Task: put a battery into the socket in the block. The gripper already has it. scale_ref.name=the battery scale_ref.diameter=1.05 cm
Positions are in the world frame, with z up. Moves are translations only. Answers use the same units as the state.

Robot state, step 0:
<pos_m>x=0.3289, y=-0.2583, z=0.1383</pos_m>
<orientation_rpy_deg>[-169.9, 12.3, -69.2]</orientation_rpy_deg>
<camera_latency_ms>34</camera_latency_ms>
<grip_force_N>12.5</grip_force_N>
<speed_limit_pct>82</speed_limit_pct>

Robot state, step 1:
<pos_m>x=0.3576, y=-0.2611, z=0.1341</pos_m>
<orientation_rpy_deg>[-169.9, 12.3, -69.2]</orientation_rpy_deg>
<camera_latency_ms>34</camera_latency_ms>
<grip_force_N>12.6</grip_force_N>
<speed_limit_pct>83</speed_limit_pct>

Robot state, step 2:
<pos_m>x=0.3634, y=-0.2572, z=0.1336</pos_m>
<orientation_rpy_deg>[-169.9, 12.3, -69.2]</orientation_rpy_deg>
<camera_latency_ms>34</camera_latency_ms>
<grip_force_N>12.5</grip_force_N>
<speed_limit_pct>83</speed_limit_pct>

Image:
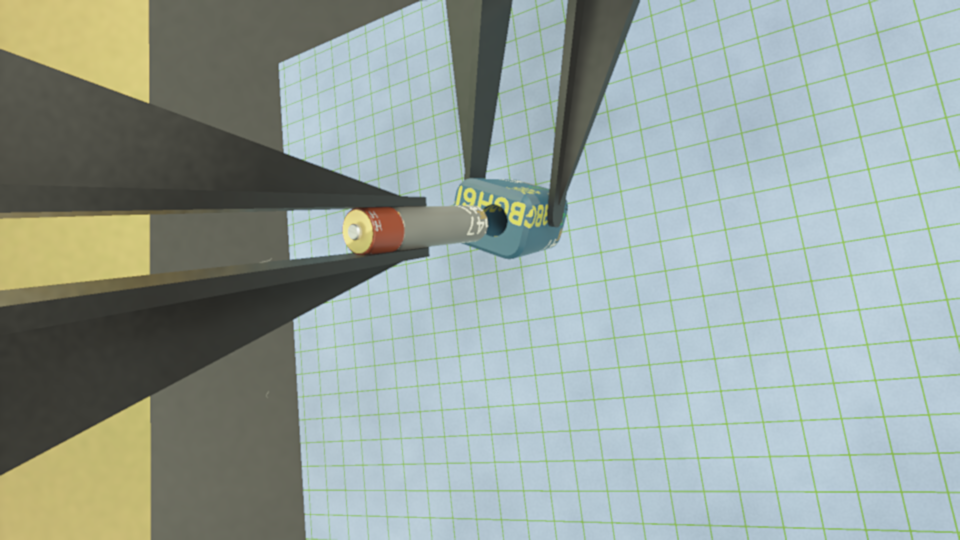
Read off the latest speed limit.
83%

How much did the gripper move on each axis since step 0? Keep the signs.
x=0.0345, y=0.0011, z=-0.0047

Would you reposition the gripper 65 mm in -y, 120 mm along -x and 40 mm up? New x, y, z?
x=0.2434, y=-0.3222, z=0.1736
